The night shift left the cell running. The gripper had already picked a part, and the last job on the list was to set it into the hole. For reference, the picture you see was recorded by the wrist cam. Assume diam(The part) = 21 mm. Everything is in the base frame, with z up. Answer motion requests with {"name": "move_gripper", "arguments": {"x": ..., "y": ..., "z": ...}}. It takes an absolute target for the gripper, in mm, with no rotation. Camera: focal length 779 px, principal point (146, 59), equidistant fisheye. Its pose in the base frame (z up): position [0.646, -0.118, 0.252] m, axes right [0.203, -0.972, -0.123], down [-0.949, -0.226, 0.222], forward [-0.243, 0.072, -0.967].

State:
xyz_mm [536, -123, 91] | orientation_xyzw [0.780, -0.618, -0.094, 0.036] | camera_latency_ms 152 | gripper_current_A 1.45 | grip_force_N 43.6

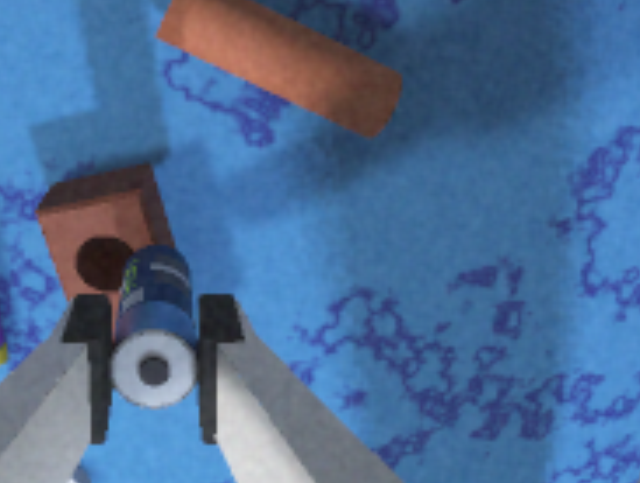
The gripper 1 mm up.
{"name": "move_gripper", "arguments": {"x": 536, "y": -123, "z": 92}}
